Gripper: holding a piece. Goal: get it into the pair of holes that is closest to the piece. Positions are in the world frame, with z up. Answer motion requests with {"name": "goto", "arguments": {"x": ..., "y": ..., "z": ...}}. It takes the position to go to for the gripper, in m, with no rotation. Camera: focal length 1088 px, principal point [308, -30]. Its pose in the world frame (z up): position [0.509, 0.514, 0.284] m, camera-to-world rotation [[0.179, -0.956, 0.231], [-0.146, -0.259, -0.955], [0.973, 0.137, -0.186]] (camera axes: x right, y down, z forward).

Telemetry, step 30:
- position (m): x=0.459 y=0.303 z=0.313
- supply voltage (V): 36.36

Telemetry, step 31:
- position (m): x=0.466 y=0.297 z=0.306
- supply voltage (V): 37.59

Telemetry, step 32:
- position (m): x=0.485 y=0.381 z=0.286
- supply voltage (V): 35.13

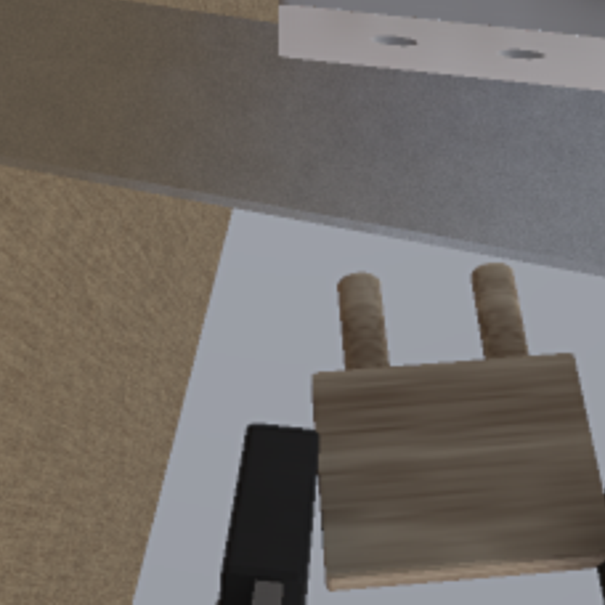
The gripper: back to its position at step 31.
{"name": "goto", "arguments": {"x": 0.466, "y": 0.297, "z": 0.306}}
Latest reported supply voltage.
35.13 V
